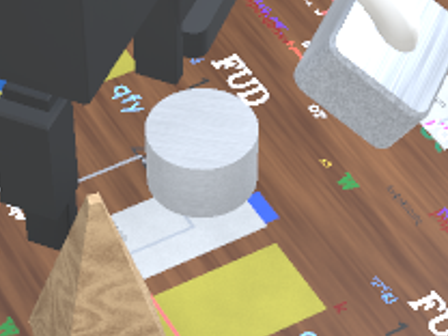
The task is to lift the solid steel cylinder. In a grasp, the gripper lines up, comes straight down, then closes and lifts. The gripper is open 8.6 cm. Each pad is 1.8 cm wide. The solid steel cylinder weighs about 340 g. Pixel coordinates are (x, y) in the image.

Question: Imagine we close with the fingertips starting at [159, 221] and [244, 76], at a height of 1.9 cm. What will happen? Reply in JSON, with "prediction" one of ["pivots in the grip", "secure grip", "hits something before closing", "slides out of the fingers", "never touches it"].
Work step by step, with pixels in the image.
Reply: Way in: clear.
The fingers overlap it by 0.9 cm from their tips.
Width at the pads: 4.4 cm
Once gripped, the pads press on it head-on.
Weight: about 340 g
Center of mass: [201, 152], 0.1 cm horizontally from the middle of where it's gripped
The pads can hold that.
Answer: {"prediction": "secure grip"}
